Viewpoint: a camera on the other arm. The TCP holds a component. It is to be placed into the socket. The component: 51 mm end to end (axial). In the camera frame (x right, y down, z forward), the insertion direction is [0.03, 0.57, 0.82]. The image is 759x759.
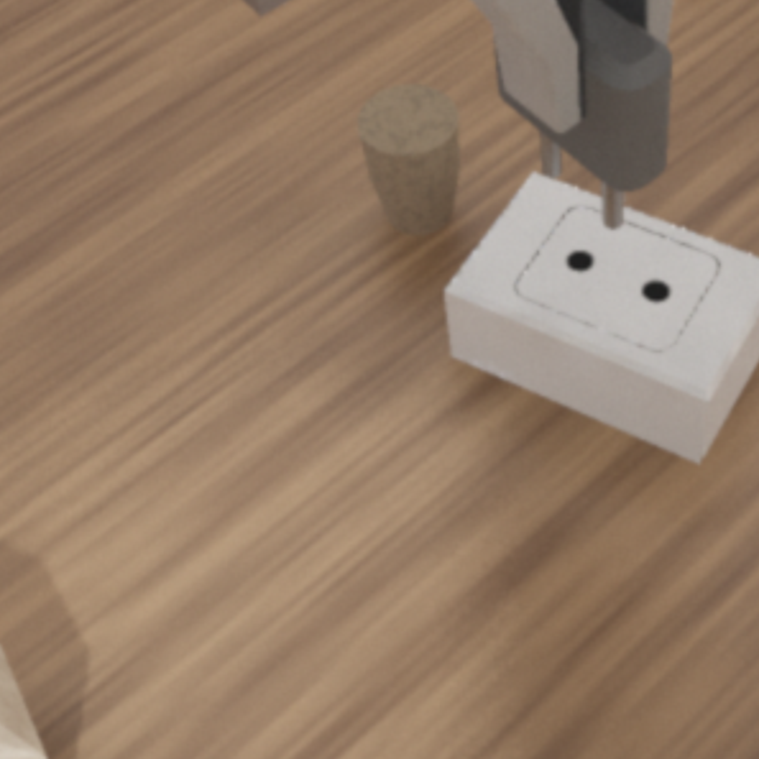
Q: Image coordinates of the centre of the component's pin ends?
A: [582, 197]

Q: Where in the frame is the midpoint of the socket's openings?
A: [617, 275]

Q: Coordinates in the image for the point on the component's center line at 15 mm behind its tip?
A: [581, 147]

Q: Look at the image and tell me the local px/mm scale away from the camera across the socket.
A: 3.4

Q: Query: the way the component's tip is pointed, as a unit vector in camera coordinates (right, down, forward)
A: [0.05, 0.53, 0.85]

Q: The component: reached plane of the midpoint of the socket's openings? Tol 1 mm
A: no

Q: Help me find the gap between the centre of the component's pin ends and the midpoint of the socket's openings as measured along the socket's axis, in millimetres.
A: 24.6 mm

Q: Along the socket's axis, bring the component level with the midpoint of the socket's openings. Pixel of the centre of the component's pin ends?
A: [581, 273]

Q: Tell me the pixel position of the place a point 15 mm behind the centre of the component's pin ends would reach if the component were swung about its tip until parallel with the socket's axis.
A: [582, 145]

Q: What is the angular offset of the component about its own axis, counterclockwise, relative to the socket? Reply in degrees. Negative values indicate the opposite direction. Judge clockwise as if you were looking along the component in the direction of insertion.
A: -20

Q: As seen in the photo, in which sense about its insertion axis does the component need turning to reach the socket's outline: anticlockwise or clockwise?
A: anticlockwise

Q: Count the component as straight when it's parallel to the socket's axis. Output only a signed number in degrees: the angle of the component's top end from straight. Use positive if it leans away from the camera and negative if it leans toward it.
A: -3

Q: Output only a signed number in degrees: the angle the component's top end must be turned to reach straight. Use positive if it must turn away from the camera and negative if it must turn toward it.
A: 3
